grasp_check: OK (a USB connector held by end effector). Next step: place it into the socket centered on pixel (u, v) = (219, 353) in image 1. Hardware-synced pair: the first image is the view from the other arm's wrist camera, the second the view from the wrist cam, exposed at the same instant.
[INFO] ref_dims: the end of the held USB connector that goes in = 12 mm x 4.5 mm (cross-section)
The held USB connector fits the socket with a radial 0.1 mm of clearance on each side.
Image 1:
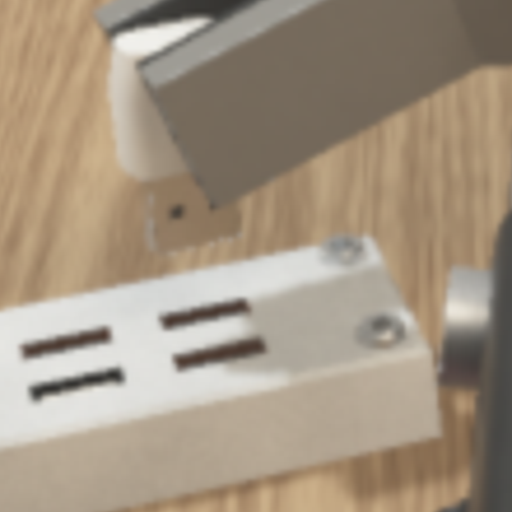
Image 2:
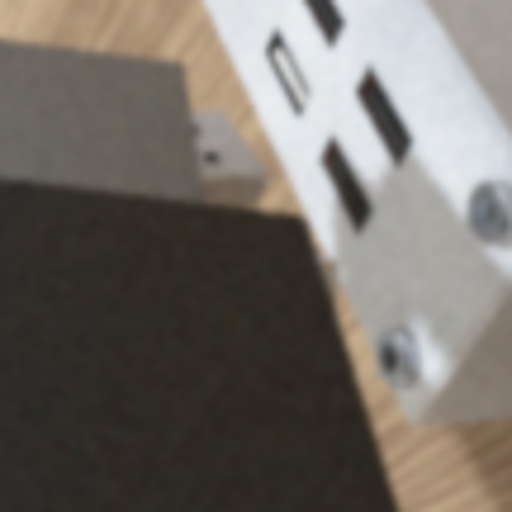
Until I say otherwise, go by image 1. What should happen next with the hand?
Swing the USB connector's back end 3° left, pivoting on its tip. Roll it 10° clockwise, as seen from its back end. Move the USB connector 1 mm right and 5 mm toward the camera. Then slide it straight in.
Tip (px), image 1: [195, 240]
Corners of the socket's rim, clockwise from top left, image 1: [170, 355], [261, 335], [268, 352], [176, 372]
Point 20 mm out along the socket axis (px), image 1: [198, 222]
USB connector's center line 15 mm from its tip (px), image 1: [183, 136]
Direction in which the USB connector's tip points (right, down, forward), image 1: [0.02, 0.90, 0.44]
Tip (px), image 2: [241, 157]
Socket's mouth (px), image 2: [345, 184]
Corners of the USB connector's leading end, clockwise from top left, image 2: [224, 109], [271, 175], [259, 207], [213, 141]
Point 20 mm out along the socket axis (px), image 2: [190, 189]
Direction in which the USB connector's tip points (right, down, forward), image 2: [0.92, -0.02, 0.39]
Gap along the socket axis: 15 mm
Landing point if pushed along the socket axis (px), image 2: [358, 154]
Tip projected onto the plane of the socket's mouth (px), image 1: [210, 338]
